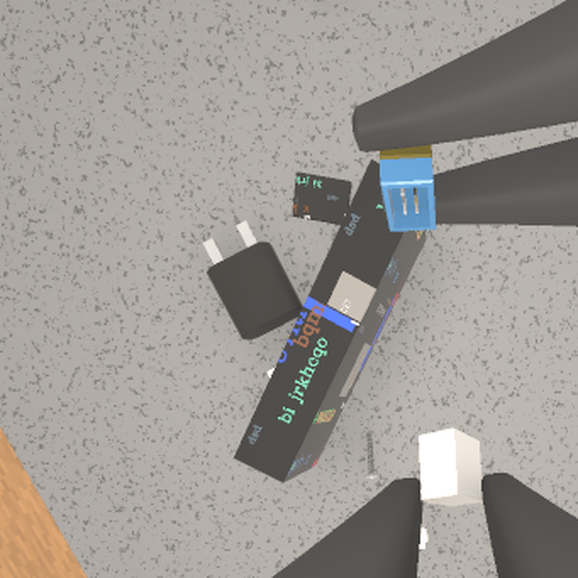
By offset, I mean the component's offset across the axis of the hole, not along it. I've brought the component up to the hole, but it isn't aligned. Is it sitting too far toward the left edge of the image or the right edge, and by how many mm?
The right edge, 7 mm
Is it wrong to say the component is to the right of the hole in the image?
No
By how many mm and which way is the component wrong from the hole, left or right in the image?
7 mm right
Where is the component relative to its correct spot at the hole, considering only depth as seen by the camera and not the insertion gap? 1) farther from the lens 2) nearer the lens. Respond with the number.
1
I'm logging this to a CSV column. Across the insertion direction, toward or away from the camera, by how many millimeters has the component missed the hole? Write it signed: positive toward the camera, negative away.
-1
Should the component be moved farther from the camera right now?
No
